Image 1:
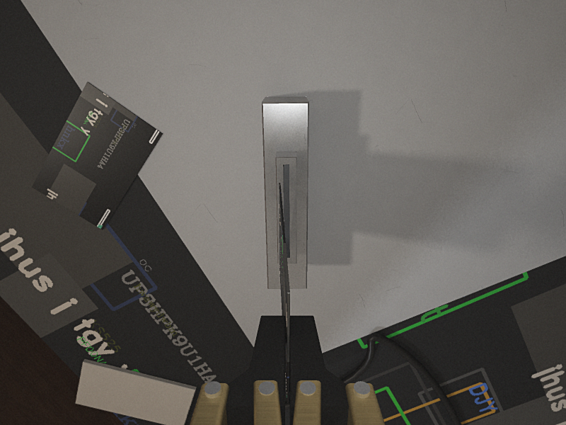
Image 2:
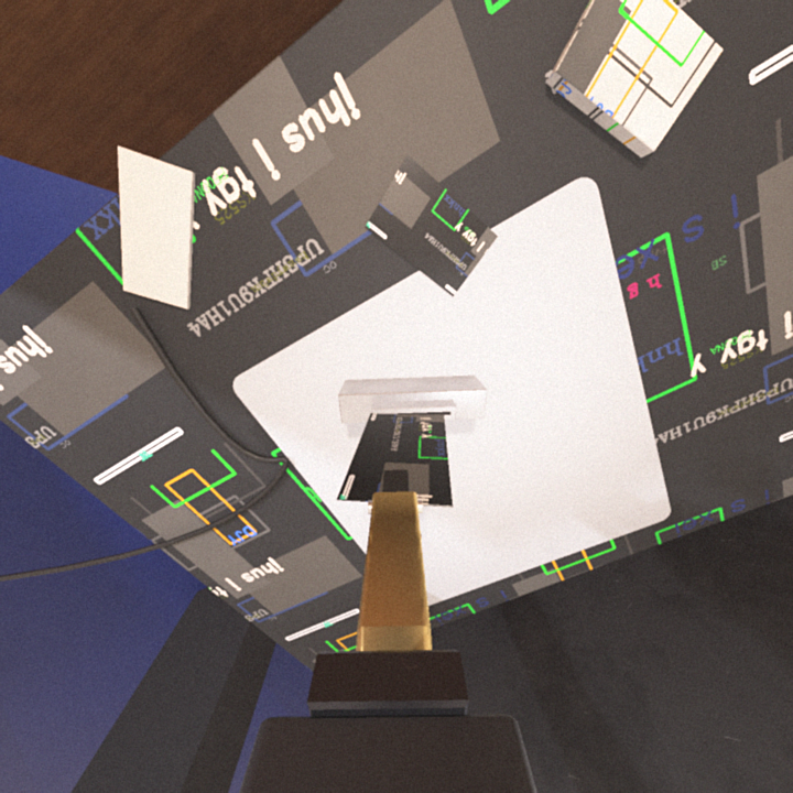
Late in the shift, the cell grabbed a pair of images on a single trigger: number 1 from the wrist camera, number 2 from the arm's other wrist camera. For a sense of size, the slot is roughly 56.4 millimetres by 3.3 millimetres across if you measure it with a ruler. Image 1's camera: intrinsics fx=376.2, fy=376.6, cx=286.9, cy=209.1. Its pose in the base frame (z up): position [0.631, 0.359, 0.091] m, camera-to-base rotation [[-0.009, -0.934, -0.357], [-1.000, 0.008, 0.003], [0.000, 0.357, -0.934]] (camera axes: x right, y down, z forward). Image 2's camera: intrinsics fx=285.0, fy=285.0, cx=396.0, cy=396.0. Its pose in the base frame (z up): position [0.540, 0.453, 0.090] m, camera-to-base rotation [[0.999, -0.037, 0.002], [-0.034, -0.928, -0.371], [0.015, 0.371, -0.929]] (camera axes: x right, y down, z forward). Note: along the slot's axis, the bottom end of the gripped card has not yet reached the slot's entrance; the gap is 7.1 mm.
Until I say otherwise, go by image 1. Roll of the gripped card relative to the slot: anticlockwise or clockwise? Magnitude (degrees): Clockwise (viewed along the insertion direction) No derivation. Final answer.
0.5° clockwise

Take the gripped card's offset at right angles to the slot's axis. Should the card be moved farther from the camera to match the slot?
No

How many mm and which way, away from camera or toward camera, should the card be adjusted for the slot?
5.7 mm toward the camera.

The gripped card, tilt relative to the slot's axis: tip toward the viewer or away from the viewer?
toward

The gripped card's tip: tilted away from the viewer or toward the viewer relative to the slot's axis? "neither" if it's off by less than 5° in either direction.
toward

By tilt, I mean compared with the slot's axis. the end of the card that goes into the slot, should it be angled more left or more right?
right

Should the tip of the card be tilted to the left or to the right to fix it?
The tip should be tilted to the right.
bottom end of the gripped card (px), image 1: (279, 227)
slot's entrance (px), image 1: (286, 213)
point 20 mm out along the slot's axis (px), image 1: (286, 227)
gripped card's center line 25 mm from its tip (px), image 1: (281, 253)
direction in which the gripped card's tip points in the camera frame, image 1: [-0.05, -0.47, 0.88]
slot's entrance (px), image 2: (413, 414)
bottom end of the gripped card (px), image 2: (406, 414)
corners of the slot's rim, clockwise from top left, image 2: (376, 414), (450, 411), (450, 415), (376, 417)
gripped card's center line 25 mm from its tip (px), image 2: (404, 432)
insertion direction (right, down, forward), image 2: [-0.02, -0.37, 0.93]
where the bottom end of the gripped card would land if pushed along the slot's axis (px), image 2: (406, 410)
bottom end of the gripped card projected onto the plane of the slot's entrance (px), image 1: (280, 222)
